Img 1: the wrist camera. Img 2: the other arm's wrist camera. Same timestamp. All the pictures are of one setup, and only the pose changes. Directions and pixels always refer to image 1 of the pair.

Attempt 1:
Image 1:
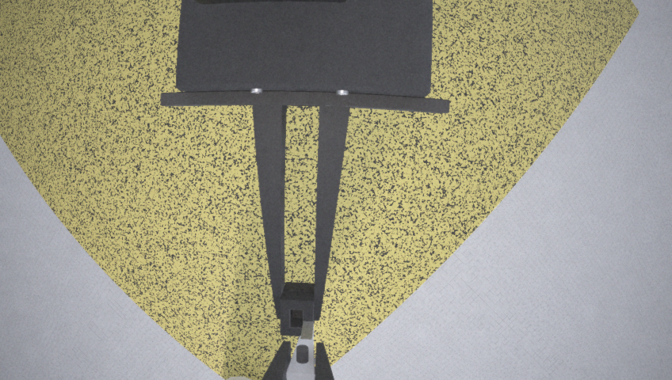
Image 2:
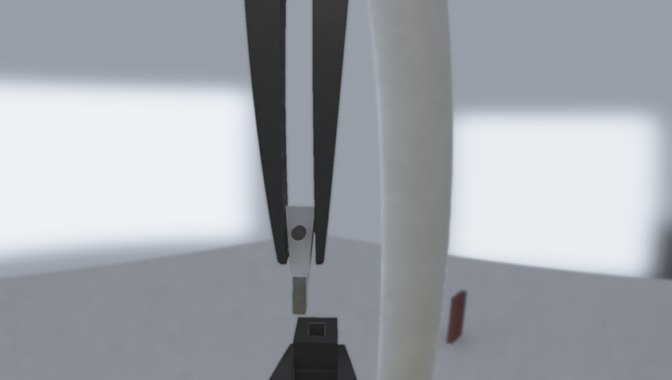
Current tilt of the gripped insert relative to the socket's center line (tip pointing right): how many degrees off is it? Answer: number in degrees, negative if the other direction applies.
0

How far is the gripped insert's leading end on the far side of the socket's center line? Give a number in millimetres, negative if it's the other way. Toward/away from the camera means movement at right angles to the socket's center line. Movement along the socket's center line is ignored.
0.5

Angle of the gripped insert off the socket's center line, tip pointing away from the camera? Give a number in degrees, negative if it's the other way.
-8

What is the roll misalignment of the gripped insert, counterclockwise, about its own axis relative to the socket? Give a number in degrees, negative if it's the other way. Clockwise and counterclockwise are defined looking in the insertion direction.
0

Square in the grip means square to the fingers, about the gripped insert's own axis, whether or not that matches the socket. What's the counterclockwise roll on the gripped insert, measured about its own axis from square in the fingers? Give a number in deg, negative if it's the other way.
0

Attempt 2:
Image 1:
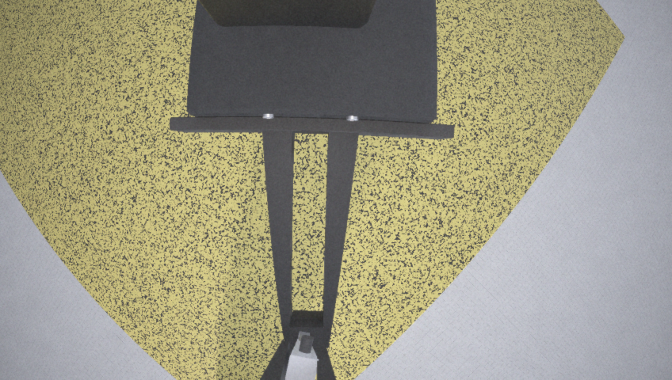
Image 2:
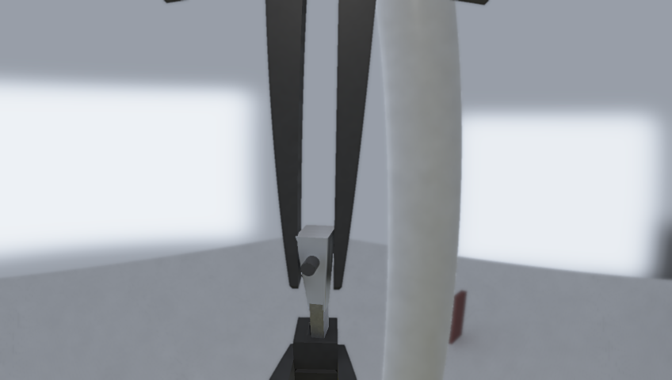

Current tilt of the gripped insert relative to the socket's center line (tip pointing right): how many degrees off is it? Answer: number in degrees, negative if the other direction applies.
-1

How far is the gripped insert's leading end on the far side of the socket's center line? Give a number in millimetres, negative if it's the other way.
-3.3

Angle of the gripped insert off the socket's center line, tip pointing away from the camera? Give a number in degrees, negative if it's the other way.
3

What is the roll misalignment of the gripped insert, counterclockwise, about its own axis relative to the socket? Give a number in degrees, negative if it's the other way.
-11

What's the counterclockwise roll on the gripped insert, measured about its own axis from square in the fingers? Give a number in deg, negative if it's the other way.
-11
